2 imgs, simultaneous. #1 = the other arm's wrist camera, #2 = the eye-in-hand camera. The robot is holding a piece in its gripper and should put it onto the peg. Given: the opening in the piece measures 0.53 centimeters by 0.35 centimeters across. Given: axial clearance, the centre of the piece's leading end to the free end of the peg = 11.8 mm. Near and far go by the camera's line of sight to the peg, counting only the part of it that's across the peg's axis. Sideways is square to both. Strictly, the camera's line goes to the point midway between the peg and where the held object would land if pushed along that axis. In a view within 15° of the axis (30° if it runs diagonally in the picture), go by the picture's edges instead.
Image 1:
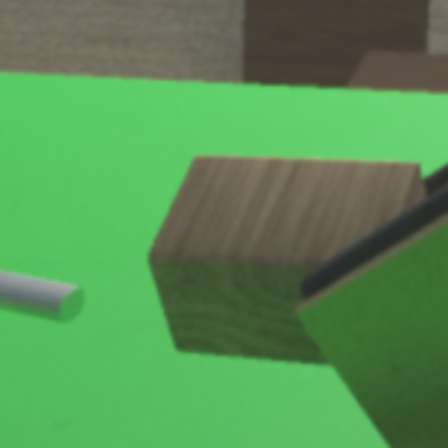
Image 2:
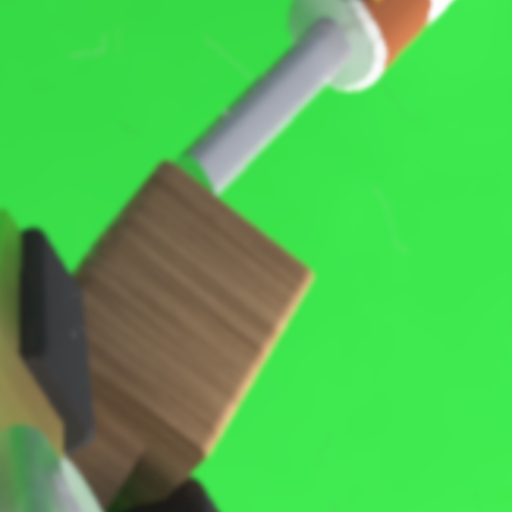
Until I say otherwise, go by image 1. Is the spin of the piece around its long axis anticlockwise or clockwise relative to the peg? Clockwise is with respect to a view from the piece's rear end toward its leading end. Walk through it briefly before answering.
Across its leading end, its midline runs from [170, 202] to [199, 301]
Matched to the peg, that would run from [180, 188] to [190, 316]
So it's rolled about 22° anticlockwise
Answer: Anticlockwise
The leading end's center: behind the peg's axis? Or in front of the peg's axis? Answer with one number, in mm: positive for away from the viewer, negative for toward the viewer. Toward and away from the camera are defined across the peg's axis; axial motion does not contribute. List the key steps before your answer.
Image 1: leading end at [185, 253], peg at [72, 305]
Image 2: leading end at [200, 259], peg at [193, 179]
Let g be the gap along the axis, d the offset away from image 1's camera, and s the offset downward in image 1
s ≈ -7.5 mm
In image 1 it looks 10.1 mm out along the axis: 0.87 g + 0.48 d + 0.01 s = 10.1
In image 2 it looks 5.1 mm across the axis (right is positive): 0.7 d - 0.72 s = 5.1
Solving: g = 11.9 mm, d = -0.4 mm
Answer: -0.4
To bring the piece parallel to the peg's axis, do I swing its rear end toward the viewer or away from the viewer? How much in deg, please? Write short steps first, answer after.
Leading end at [185, 253]
10 mm back along its center line: [280, 259]
If it were straight, that would be at [276, 270]
The difference has a component of 2.2 px away from the viewer
At about 3.96 px/mm, that's 2.2 / 3.96 = 0.6 mm
Its rear end leans asin(0.6 / 10) = 3° that way, so its leading end points toward the viewer
Answer: Toward, 3°
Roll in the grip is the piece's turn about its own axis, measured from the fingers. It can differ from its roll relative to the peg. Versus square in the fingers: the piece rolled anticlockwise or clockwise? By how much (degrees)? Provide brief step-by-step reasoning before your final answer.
Across its leading end, its midline runs from [170, 202] to [199, 301]
Square in the fingers, that would run from [180, 188] to [190, 316]
So it's rolled about 23° anticlockwise
Answer: Anticlockwise, 23°
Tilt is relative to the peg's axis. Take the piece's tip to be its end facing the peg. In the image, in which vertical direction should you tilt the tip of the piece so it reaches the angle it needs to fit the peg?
Up
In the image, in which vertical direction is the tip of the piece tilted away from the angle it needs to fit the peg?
Down
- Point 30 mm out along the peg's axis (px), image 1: [340, 361]
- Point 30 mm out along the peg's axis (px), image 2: [6, 367]
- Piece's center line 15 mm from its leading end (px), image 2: [126, 371]
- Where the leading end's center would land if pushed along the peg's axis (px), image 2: [268, 188]
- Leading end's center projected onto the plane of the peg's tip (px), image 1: [84, 234]
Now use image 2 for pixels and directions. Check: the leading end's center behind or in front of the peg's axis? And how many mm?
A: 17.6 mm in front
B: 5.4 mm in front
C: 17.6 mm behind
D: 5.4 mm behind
B
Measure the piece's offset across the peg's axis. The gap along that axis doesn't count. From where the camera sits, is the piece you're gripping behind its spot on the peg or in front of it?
In front
